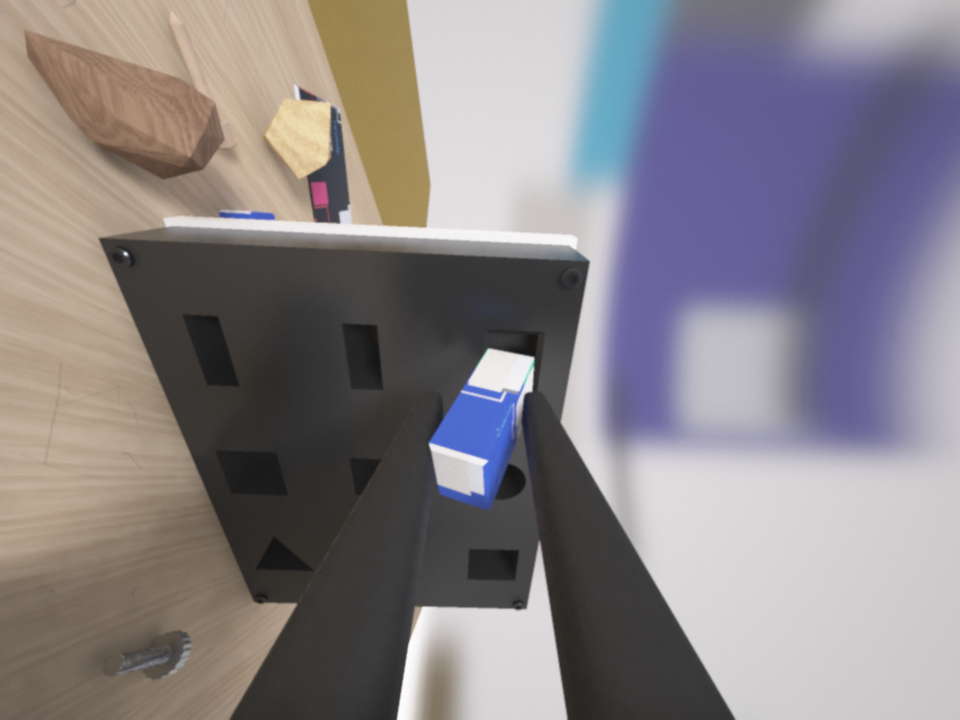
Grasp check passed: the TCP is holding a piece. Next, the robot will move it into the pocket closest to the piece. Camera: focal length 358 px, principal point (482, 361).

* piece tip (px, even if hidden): (511, 376)
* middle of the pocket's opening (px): (511, 364)
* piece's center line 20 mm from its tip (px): (489, 419)
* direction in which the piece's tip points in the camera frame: [0.36, -0.59, 0.73]
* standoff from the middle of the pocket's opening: 14.8 mm
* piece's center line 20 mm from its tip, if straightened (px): (516, 411)
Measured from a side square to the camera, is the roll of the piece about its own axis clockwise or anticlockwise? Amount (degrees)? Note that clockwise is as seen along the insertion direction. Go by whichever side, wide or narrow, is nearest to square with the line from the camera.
19° anticlockwise
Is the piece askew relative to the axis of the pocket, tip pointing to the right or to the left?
right
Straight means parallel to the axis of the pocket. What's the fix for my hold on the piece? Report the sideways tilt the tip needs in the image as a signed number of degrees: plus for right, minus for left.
-23°
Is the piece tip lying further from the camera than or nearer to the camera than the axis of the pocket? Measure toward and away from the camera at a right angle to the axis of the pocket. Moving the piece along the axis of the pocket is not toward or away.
nearer
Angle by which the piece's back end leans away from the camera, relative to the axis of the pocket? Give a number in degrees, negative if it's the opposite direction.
8
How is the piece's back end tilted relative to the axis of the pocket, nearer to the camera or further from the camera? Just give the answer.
further
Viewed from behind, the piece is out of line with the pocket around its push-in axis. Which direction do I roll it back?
Clockwise
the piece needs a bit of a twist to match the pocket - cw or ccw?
cw
